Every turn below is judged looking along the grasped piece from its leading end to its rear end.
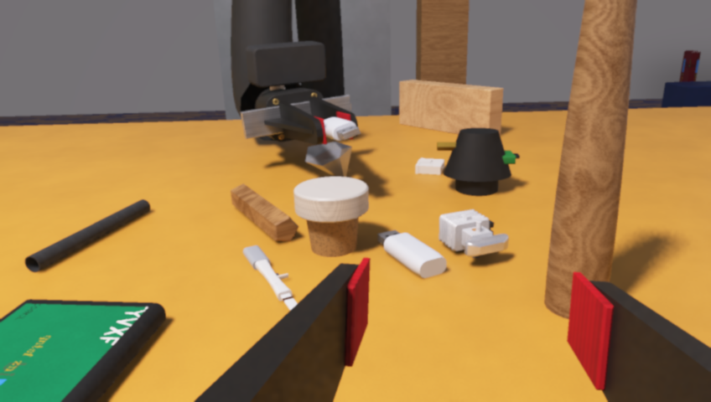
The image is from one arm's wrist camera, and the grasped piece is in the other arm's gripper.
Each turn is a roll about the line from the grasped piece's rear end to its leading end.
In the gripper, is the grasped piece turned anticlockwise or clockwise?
Anticlockwise
